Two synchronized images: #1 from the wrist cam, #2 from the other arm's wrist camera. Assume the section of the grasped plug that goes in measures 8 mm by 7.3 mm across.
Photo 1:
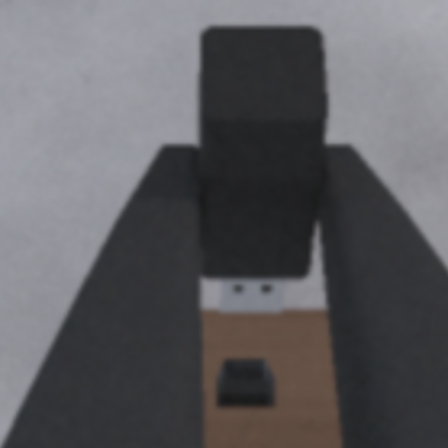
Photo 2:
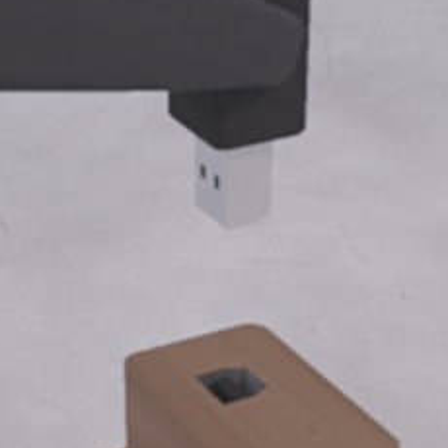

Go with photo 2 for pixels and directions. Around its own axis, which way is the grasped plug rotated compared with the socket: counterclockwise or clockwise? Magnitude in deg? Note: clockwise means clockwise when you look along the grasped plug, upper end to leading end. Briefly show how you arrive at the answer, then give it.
Across its leading end, its midline runs from (209, 218) to (259, 206)
Matched to the socket, that would run from (209, 218) to (259, 206)
So it's rolled about 0°
Answer: 0°
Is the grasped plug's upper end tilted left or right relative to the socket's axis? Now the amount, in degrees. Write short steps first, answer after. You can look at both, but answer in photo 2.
Leading end at (234, 212)
10 mm back along its center line: (236, 139)
If it were straight, that would be at (236, 139)
The difference has a component of 0.1 px right
At about 8.08 px/mm, that's 0.1 / 8.08 = 0.0 mm
Its upper end leans asin(0.0 / 10) = 0° that way
Answer: 0°
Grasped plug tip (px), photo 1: (250, 288)
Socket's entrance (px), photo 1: (245, 383)
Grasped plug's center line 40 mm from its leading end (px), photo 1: (261, 98)
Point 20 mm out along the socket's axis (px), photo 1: (249, 309)
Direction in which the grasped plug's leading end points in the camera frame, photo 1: [0.00, 0.67, 0.74]
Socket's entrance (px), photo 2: (233, 383)
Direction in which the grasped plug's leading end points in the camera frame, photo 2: [-0.03, 0.84, 0.55]
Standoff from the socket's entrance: 25.2 mm
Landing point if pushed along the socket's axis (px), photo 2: (232, 383)
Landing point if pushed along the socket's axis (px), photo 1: (244, 383)
